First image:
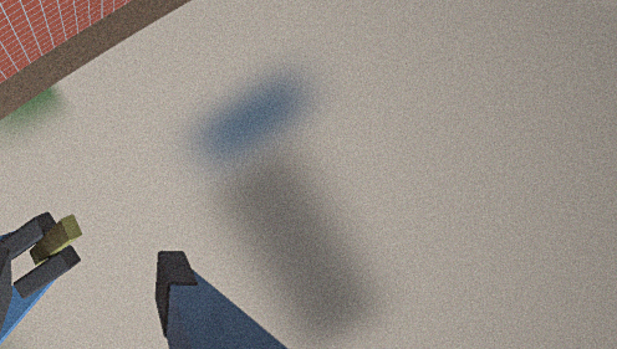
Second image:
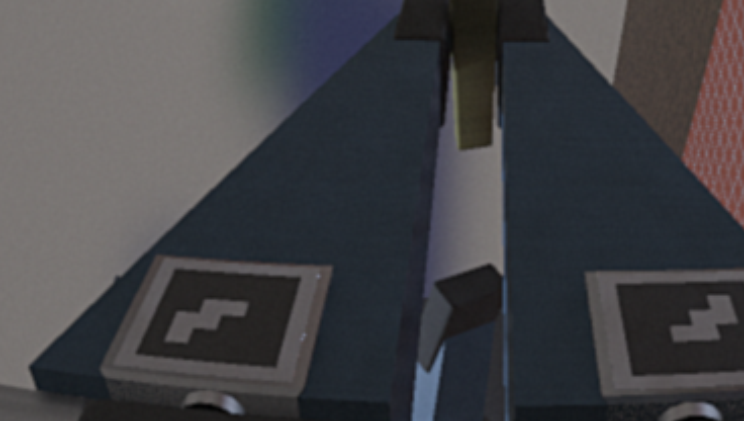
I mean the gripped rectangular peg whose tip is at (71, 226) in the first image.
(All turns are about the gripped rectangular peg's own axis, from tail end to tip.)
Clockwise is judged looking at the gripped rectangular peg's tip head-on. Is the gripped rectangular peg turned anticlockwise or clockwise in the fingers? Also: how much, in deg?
10° clockwise
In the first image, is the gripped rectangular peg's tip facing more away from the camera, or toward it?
Toward
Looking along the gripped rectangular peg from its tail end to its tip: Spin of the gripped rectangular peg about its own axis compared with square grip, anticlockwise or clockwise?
Anticlockwise
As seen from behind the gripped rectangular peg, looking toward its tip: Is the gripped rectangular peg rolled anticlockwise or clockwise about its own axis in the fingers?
Anticlockwise
